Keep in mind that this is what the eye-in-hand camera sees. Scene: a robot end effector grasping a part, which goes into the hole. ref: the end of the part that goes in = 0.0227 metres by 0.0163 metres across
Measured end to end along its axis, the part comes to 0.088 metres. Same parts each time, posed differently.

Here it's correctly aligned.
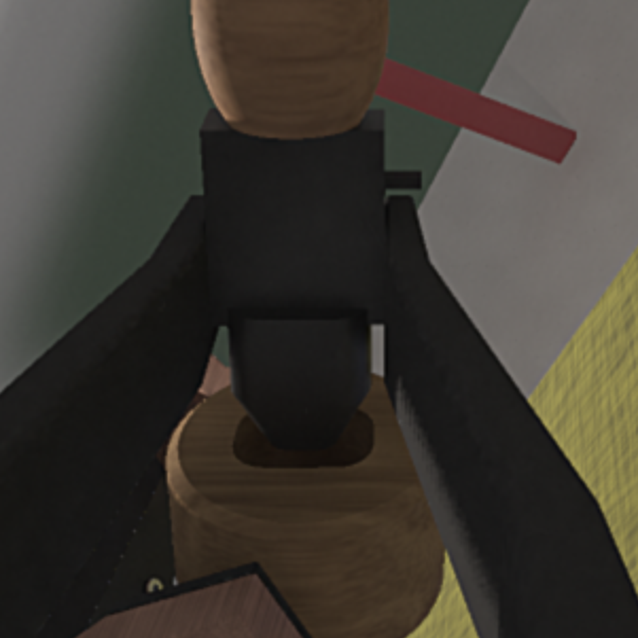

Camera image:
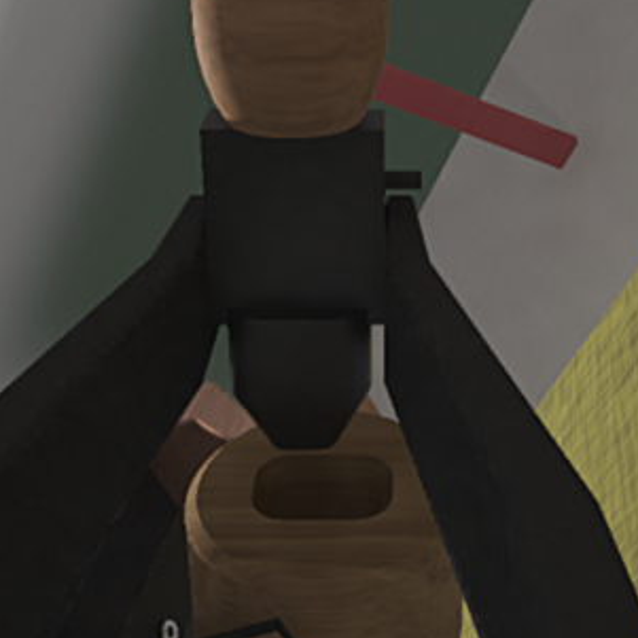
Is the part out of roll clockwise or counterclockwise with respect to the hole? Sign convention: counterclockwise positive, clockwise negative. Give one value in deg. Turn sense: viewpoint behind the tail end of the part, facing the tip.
0
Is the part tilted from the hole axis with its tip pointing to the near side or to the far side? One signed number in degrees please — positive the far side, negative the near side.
0
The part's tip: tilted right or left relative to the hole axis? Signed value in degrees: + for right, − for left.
0
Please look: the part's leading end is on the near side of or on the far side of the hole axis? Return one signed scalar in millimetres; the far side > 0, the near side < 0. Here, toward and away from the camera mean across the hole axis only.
+3.7
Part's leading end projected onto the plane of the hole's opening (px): (305, 472)

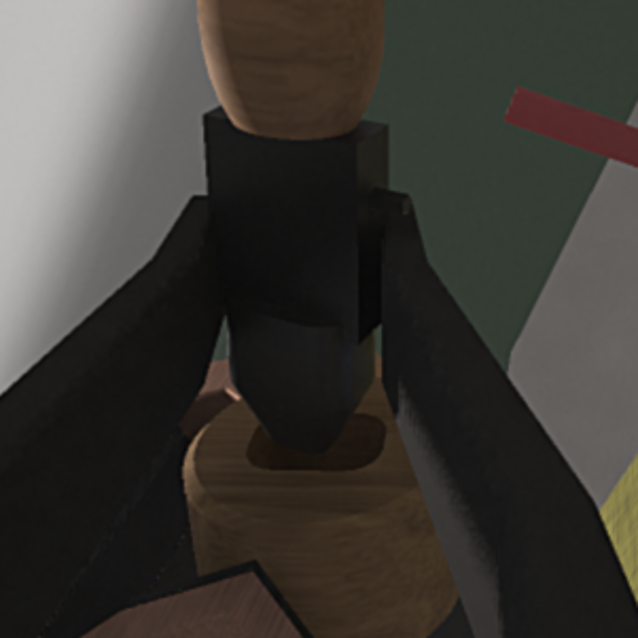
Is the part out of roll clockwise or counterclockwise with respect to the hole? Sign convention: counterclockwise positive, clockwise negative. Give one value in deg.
-21
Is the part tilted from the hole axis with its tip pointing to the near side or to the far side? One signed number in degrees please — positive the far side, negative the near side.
+3
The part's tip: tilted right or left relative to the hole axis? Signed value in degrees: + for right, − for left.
-4
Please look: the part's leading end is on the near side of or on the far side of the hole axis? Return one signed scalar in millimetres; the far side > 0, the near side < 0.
-2.3
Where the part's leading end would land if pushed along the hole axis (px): (305, 449)

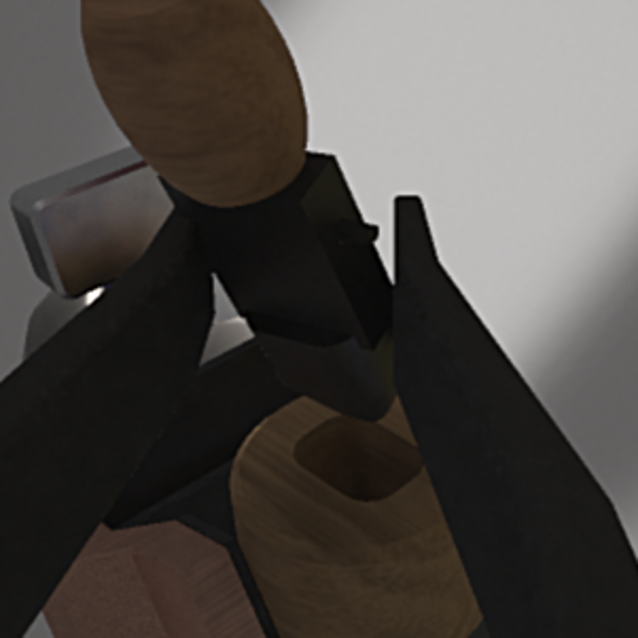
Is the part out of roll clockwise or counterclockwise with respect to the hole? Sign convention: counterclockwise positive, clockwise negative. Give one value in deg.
+13
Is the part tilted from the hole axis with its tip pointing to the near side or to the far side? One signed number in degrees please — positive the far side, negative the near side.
+13
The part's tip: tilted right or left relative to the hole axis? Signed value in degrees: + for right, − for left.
+15
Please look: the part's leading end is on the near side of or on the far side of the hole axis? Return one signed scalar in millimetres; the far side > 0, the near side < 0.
+1.6
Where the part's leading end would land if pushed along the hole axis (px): (369, 448)

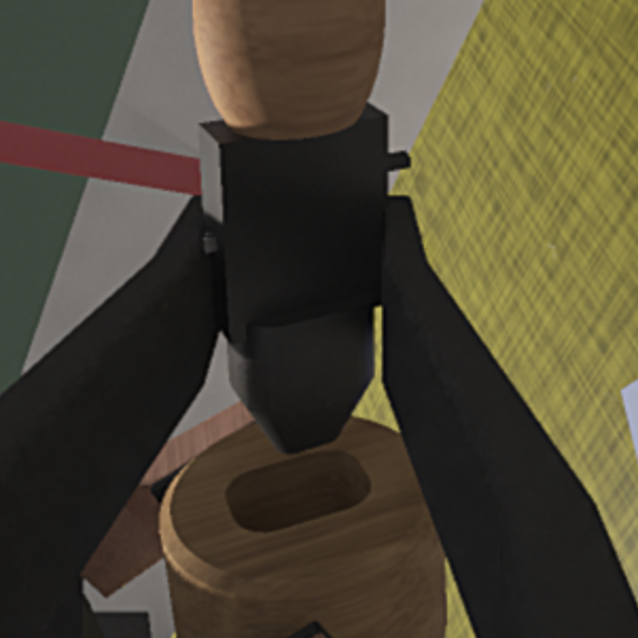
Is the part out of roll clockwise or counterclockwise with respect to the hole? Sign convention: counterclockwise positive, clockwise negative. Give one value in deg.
+5
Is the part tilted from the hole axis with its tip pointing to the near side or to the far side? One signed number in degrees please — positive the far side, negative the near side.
+1
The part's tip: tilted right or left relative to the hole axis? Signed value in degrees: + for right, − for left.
-3
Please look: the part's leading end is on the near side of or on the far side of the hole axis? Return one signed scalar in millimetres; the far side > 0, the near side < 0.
+4.3
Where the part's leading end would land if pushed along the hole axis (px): (307, 471)

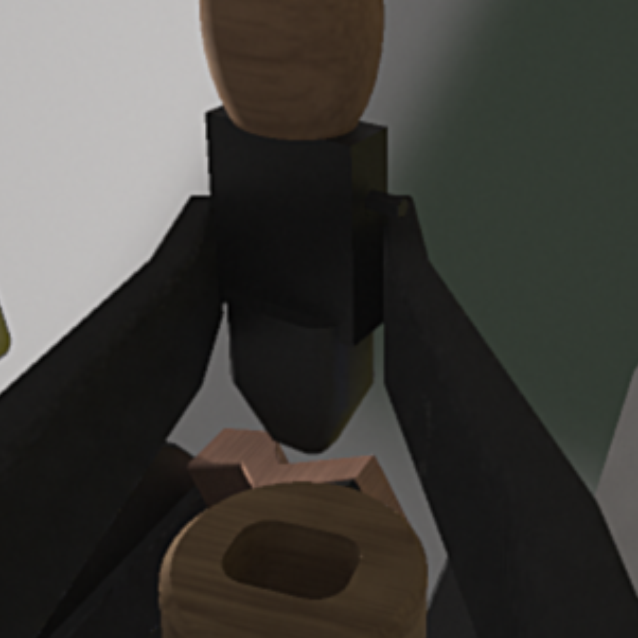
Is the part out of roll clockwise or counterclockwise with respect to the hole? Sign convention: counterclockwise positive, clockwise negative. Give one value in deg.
-15
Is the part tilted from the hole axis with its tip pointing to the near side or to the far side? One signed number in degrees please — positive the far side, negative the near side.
+1
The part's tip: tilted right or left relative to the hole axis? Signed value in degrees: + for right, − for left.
+1
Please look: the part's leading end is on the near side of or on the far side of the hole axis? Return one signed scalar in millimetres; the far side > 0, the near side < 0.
-0.6
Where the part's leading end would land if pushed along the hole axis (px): (304, 559)

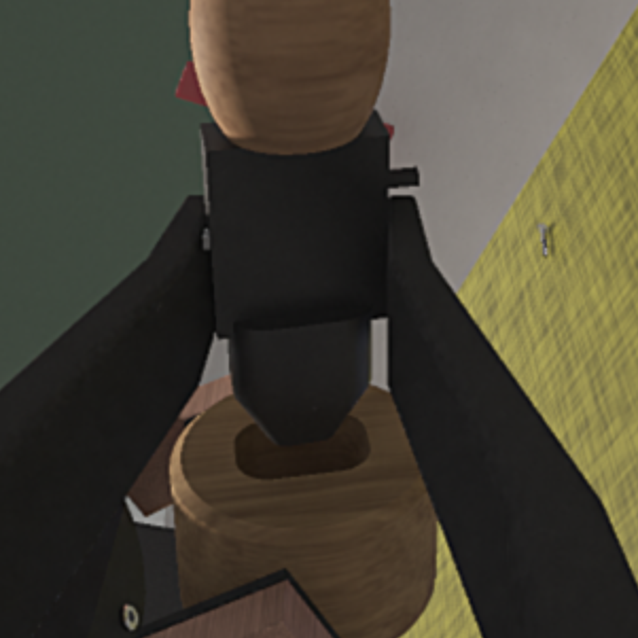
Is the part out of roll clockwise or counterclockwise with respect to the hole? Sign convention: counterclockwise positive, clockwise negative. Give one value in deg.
+3
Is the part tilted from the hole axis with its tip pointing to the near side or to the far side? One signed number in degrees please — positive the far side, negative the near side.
+5
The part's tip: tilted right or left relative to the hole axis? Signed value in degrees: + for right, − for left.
0
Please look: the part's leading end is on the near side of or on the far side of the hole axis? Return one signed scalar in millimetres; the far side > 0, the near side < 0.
-3.2
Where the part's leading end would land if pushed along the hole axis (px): (302, 456)

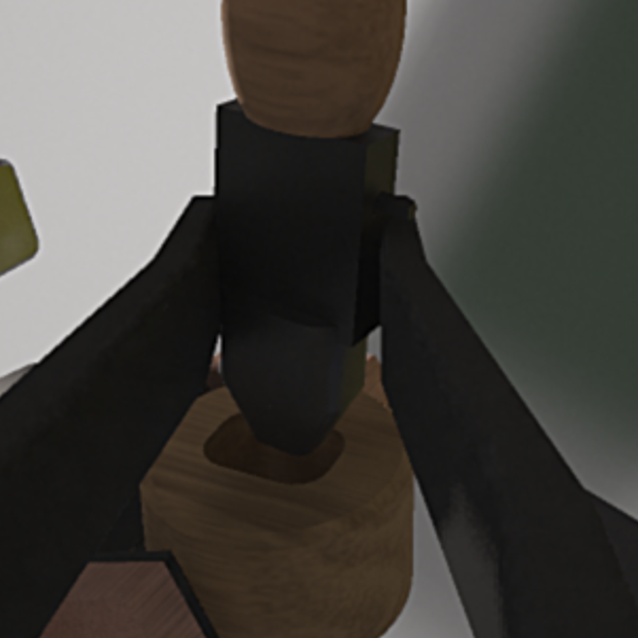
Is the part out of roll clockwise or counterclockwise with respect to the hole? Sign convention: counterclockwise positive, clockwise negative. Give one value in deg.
-7
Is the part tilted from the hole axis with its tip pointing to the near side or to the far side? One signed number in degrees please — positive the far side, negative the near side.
-1
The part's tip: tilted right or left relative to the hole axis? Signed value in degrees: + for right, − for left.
-5
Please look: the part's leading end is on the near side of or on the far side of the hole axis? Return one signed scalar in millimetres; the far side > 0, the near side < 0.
-4.4
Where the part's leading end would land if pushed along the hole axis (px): (289, 460)
